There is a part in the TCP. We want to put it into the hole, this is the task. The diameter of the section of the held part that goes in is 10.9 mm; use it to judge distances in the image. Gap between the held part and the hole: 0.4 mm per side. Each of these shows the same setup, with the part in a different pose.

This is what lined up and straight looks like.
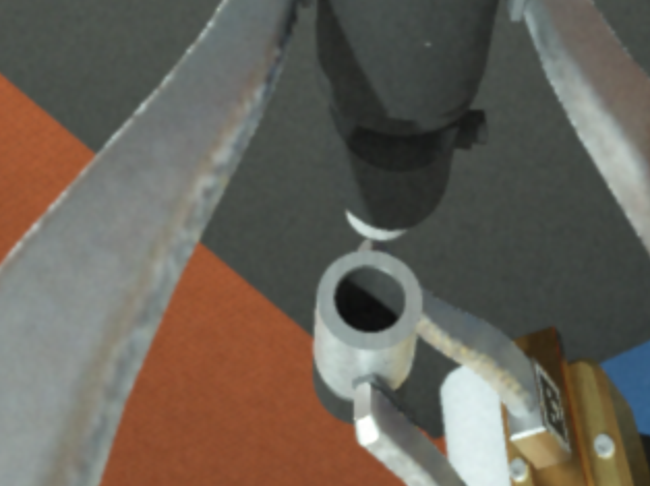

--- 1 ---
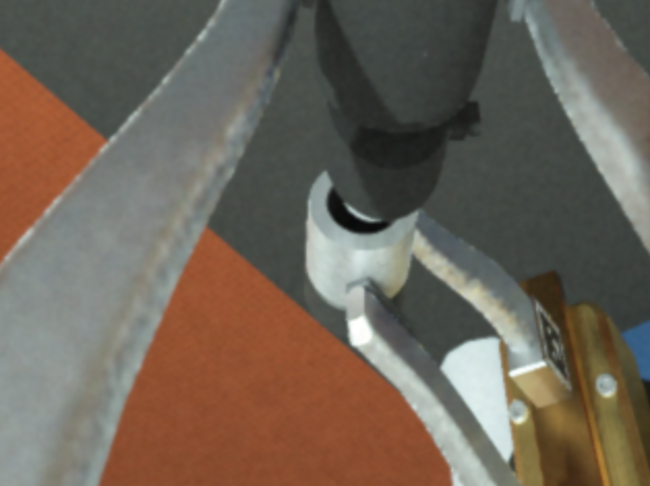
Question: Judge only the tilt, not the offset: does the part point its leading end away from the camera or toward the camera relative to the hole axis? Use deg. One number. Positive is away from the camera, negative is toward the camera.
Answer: 4.4
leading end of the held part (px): [374, 192]

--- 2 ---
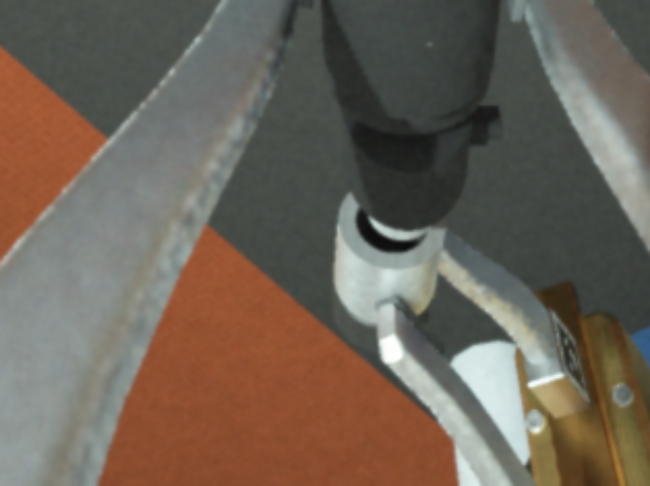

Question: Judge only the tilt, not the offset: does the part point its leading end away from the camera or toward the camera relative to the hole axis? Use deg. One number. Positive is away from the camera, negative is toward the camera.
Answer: 0.6
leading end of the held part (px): [402, 211]
